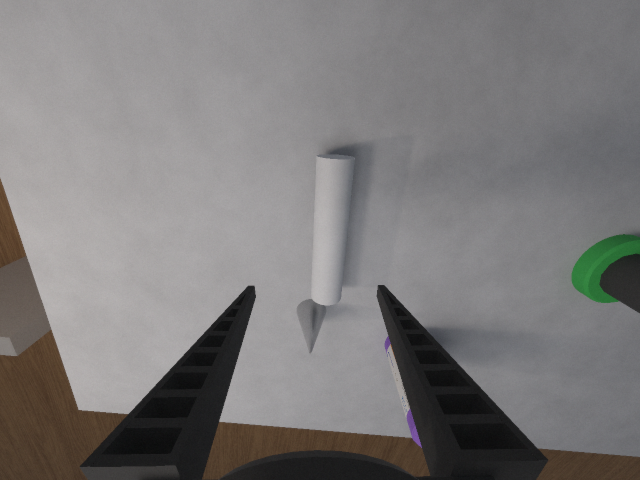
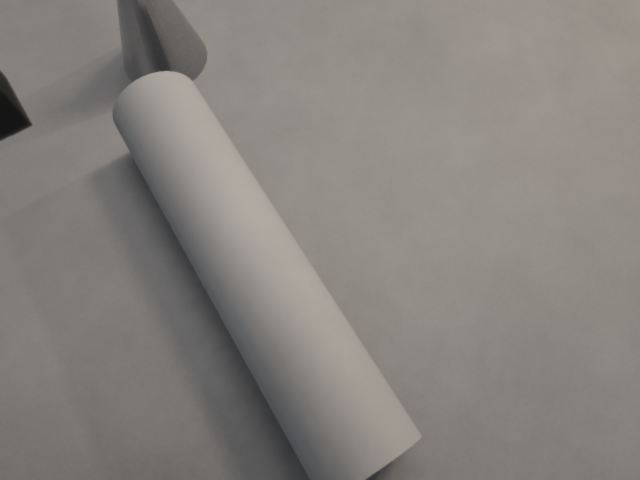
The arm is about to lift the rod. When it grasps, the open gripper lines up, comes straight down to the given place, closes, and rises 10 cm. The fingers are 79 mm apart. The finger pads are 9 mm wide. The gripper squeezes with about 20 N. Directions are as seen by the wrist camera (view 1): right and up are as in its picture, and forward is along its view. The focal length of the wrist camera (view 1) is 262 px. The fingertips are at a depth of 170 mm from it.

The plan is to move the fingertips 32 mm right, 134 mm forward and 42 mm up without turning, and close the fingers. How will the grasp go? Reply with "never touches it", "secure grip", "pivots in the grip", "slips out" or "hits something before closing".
secure grip

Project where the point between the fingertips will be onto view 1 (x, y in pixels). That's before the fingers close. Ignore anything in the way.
[345, 232]

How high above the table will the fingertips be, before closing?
8 mm
